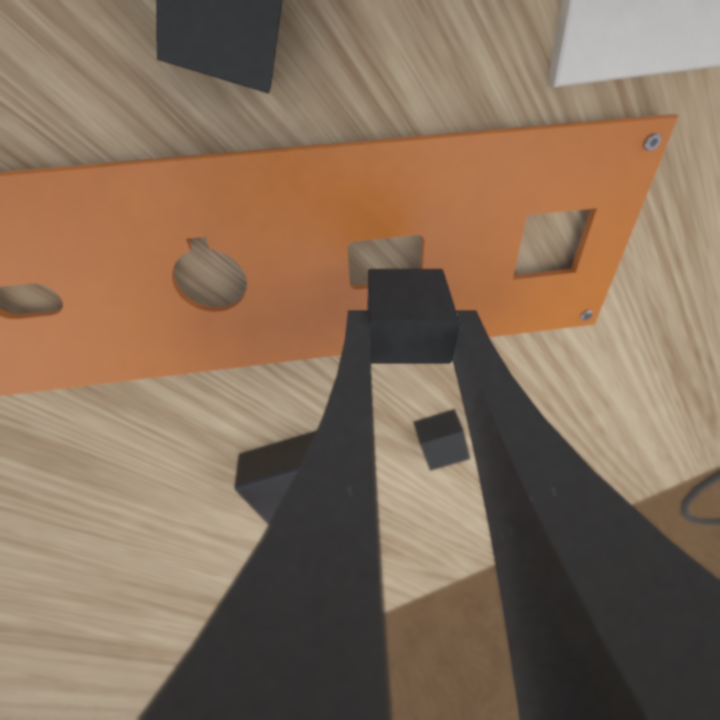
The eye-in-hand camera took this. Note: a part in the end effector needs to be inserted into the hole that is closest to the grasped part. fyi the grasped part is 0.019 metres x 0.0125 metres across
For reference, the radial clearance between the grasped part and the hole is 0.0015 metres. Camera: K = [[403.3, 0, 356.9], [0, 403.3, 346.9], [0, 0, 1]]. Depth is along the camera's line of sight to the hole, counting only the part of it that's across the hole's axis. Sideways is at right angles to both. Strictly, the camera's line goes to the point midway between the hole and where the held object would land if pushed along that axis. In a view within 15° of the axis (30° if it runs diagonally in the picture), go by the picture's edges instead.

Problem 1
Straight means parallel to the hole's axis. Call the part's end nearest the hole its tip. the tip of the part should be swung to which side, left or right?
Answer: left
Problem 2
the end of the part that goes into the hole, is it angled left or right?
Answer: right
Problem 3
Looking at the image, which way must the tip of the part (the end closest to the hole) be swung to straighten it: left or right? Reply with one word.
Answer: left
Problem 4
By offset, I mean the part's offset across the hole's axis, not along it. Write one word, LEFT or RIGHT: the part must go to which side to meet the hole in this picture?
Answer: LEFT
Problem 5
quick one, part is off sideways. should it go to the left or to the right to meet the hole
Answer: to the left
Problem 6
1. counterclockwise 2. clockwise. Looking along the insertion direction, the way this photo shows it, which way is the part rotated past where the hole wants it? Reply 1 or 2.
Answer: 2
